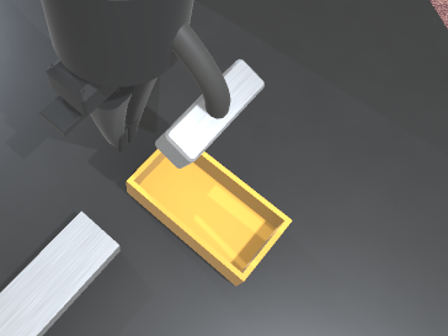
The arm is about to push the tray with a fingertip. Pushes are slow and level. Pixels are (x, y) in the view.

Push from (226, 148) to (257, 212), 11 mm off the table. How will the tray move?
It slides, and turns clockwise by about 15° (seen from above).
